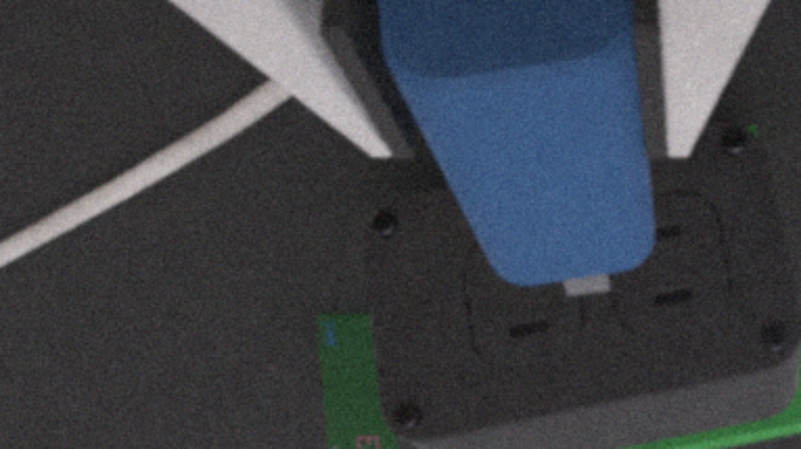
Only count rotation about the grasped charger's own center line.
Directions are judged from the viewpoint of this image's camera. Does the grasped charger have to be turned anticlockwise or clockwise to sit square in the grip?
clockwise

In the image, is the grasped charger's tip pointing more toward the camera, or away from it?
away

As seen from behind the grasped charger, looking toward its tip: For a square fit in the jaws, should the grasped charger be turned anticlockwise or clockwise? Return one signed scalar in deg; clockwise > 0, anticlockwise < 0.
9

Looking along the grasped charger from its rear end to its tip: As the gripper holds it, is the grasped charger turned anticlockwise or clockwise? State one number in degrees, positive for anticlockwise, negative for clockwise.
9
